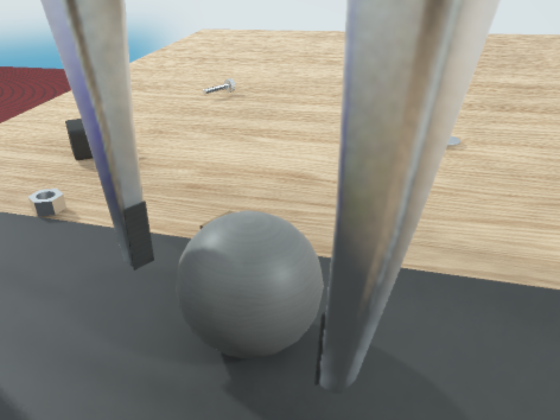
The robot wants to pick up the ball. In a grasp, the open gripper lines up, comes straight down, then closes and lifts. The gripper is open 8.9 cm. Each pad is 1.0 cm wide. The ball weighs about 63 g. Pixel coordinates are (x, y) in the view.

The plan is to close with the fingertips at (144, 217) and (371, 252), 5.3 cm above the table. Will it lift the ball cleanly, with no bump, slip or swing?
No.
